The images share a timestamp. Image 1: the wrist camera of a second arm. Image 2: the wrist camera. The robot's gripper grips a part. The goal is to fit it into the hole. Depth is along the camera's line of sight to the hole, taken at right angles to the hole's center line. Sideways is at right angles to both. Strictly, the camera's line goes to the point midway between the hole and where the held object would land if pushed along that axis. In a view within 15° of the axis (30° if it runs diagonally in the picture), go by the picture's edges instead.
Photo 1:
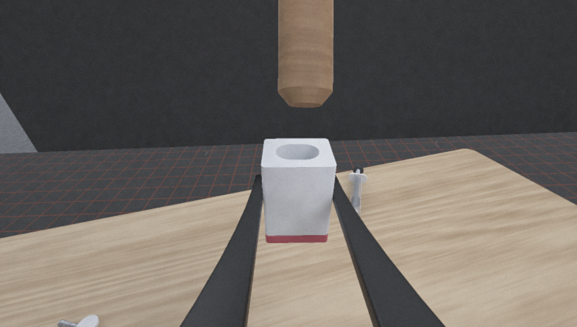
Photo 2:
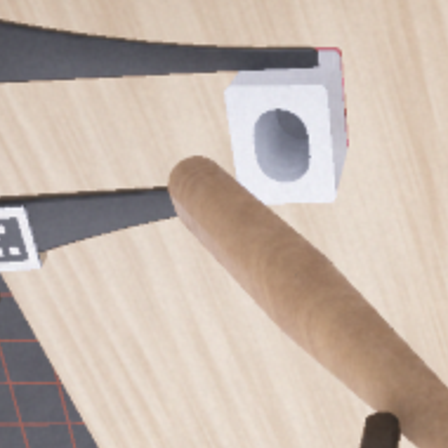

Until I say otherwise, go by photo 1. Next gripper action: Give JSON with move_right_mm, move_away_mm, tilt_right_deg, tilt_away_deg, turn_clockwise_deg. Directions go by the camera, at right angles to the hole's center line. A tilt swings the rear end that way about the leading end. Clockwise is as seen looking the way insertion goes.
{"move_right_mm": -2.2, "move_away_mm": 15.3, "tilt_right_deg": 2, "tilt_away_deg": -30, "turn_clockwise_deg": 9}
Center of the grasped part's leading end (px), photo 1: (305, 105)
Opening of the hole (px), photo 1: (297, 151)
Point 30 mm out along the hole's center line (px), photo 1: (299, 76)
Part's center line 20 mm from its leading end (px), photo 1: (305, 39)
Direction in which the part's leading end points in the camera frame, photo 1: [0.00, 1.00, 0.03]
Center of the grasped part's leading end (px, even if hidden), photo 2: (194, 188)
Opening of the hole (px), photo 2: (282, 146)
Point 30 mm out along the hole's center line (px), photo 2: (261, 190)
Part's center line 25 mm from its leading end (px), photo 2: (234, 227)
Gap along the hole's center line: 0.0249 m
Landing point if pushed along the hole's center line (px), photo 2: (217, 152)
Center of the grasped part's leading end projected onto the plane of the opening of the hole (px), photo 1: (302, 172)
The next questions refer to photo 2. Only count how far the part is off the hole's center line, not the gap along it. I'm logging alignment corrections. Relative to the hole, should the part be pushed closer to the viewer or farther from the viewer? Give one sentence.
It should be pushed closer to the viewer.
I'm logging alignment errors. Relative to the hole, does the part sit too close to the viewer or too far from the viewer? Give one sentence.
It sits too far from the viewer.
